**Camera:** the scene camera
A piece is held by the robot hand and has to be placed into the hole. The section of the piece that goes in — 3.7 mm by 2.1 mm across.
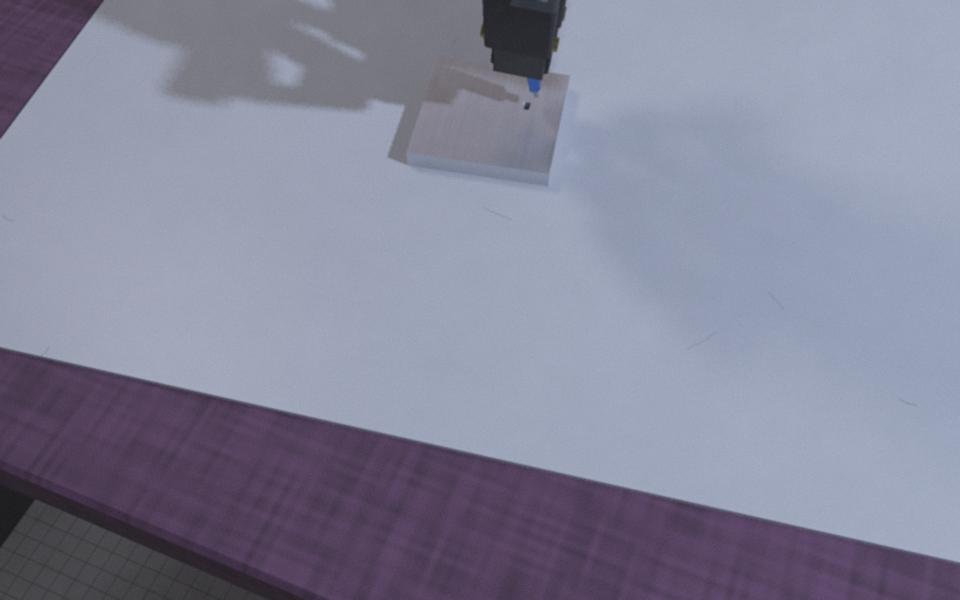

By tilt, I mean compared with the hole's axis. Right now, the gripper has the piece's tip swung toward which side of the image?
Right

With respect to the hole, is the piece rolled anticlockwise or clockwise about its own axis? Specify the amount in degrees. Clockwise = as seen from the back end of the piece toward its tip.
Unclear from this view: probably between 23 degrees clockwise and 11 degrees anticlockwise. I'd look again from closer, or from another side.

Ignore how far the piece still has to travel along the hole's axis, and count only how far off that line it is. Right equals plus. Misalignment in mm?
3.6 mm

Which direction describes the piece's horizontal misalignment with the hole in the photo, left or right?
Right

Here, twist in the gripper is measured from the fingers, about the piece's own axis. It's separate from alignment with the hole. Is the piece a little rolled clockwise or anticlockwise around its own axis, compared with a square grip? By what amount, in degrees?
Can't tell exactly from this view: probably between 21 degrees clockwise and 13 degrees anticlockwise. A closer look or another angle would help.
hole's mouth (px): [526, 105]
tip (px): [537, 94]
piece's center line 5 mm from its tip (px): [535, 84]
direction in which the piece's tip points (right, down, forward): [0.18, 0.53, 0.83]
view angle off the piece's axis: 46 degrees
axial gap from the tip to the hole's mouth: 6.5 mm
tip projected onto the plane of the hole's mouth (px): [536, 106]
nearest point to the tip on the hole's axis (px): [527, 92]
